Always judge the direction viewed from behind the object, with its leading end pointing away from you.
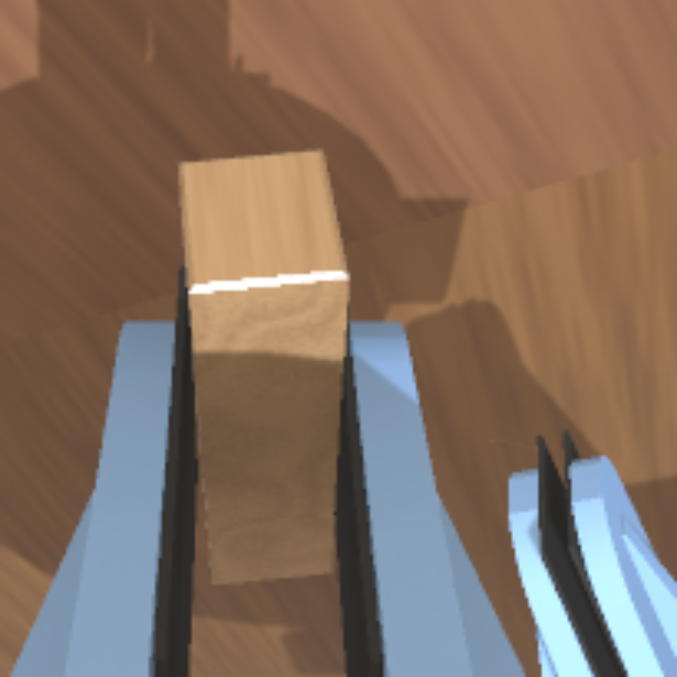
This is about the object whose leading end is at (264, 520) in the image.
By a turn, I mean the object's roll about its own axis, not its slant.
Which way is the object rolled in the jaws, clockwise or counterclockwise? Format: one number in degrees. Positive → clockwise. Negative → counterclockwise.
-6

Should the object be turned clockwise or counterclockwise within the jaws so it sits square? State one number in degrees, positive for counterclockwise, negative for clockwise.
-6
